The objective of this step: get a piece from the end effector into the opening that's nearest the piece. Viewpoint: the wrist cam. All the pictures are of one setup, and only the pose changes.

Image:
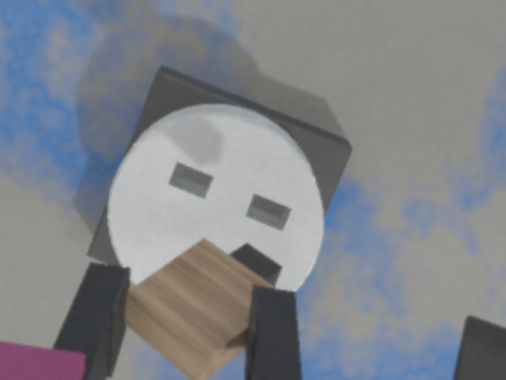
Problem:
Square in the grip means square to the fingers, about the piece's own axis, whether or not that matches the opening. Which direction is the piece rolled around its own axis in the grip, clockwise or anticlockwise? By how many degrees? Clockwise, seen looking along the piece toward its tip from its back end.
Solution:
14 deg clockwise
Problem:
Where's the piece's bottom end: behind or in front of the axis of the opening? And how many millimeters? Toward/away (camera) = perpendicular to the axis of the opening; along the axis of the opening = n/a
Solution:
5.6 mm behind
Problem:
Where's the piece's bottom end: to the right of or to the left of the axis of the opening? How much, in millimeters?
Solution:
2.7 mm left
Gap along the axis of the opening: 22.9 mm

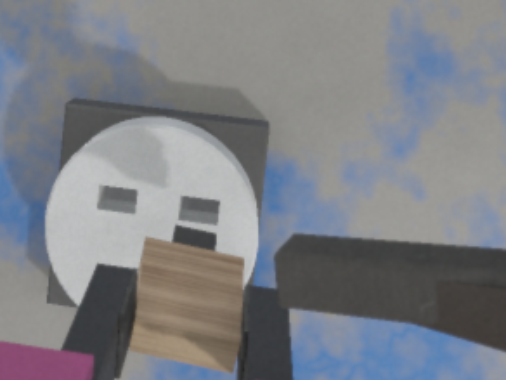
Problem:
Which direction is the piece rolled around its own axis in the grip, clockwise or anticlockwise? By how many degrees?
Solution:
6 deg clockwise
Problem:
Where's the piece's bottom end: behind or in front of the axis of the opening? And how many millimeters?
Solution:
2.8 mm behind
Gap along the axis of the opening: 16.8 mm

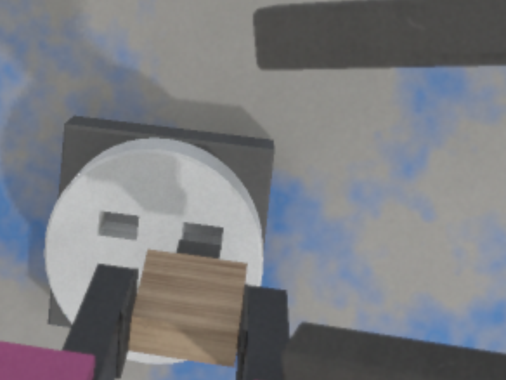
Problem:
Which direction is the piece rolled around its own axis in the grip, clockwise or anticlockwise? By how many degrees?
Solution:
0 deg
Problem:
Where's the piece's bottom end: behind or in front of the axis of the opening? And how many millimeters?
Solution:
0.0 mm
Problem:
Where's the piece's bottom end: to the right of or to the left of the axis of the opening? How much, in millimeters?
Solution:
0.0 mm
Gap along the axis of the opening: 11.6 mm

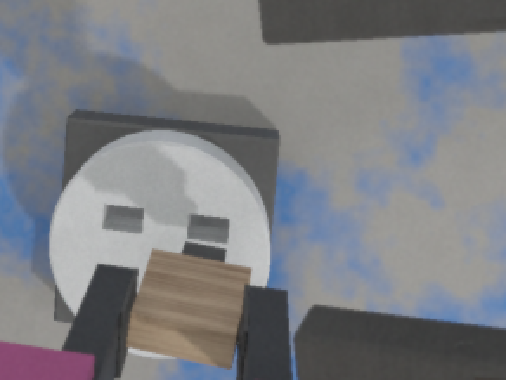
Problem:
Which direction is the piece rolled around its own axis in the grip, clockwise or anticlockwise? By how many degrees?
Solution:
2 deg clockwise
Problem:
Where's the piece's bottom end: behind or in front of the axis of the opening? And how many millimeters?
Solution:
4.0 mm behind
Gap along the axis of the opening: 9.5 mm

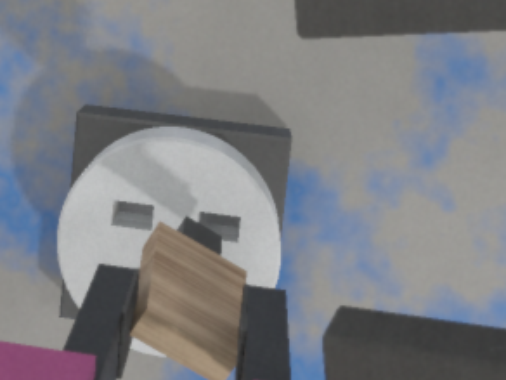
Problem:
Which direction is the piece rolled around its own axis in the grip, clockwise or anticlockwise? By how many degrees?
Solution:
26 deg clockwise
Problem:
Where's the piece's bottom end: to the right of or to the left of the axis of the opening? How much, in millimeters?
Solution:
5.3 mm left
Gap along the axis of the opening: 8.0 mm
